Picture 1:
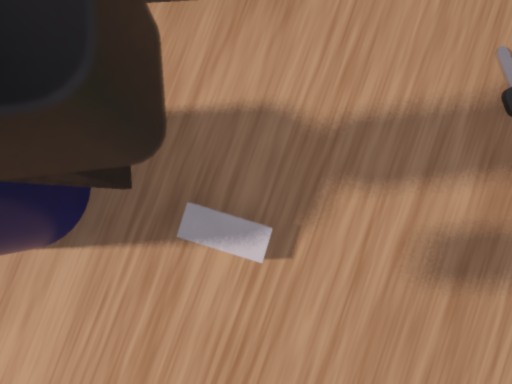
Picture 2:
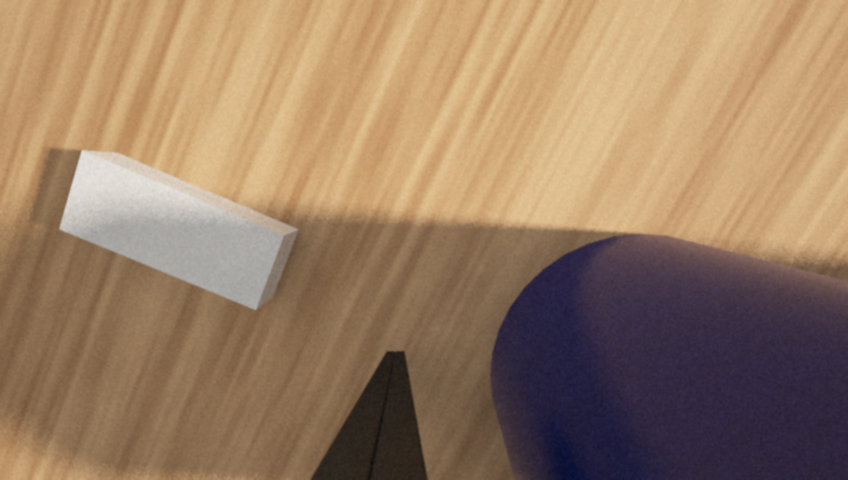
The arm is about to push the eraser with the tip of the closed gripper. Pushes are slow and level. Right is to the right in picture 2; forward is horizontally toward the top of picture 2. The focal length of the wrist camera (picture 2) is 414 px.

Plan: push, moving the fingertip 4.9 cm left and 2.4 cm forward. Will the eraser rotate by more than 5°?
Yes
